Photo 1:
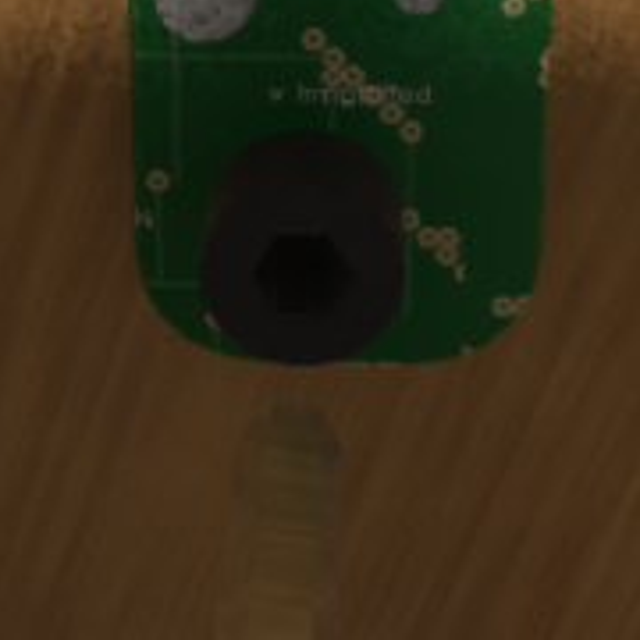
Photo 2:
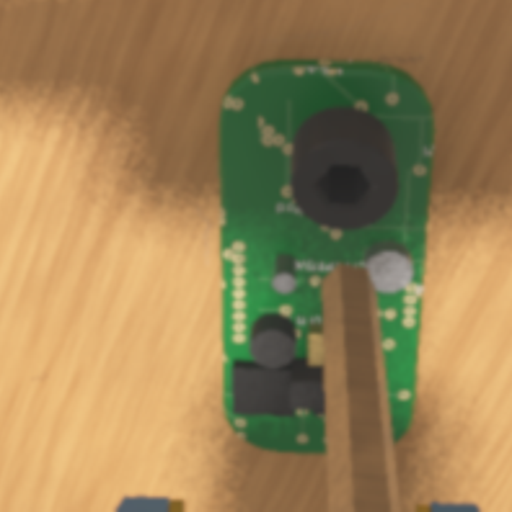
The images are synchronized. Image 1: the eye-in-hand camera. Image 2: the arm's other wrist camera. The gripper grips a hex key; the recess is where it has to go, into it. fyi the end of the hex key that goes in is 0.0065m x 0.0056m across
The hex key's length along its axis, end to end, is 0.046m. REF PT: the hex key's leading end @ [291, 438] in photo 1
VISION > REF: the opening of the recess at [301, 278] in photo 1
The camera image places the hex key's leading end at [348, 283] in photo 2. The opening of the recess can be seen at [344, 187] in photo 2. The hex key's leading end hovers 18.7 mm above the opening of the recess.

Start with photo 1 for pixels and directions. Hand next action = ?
Turn the hex key 9° counterclockwise, as seen from its rear end. Then slide it straight in.
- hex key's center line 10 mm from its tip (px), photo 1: [282, 552]
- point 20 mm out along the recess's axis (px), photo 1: [290, 451]
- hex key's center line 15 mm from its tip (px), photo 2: [355, 380]
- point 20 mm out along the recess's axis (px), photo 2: [349, 290]
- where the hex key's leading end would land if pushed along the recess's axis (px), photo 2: [344, 187]
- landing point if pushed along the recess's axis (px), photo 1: [301, 278]
